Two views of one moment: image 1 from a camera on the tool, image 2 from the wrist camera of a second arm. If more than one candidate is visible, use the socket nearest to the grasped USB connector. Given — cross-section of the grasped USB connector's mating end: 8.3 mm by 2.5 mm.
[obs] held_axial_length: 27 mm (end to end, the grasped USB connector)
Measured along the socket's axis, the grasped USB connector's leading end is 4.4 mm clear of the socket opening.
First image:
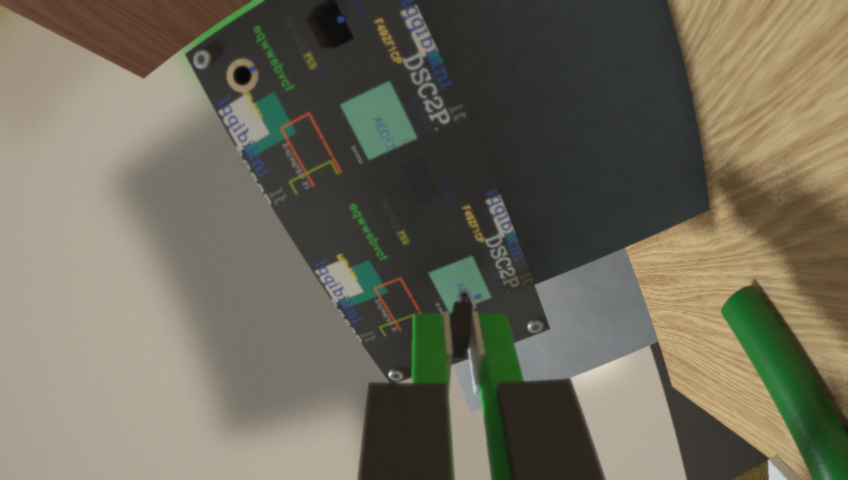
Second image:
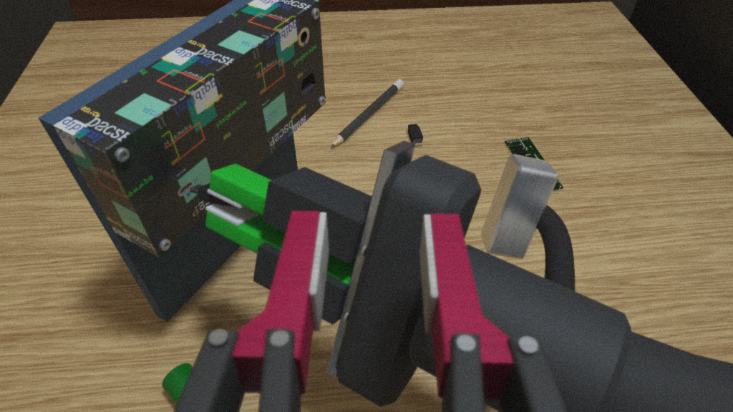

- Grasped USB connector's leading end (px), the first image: (463, 304)
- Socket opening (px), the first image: (466, 300)
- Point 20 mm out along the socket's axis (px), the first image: (471, 334)
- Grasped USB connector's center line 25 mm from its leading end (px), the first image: (458, 343)
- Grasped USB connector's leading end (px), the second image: (194, 188)
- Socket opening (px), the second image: (185, 188)
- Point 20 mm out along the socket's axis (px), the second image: (215, 202)
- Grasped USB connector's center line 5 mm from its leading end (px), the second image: (202, 190)
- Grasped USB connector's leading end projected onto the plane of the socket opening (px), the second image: (188, 184)
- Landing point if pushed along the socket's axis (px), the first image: (462, 297)
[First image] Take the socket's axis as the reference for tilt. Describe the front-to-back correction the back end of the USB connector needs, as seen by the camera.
Leaning away from the camera
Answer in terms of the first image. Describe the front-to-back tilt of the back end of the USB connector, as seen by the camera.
Leaning toward the camera
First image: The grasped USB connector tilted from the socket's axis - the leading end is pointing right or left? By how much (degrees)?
Right, 8°
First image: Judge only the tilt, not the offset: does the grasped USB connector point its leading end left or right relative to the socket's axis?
Right
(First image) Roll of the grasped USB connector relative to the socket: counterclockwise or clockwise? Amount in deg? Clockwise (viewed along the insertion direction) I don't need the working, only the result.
Clockwise, 25°
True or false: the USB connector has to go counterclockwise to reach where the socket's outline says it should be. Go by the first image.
True.
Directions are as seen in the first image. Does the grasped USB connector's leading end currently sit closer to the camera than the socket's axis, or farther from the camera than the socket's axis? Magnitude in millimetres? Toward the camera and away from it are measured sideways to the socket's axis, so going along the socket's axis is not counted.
Closer, 2 mm
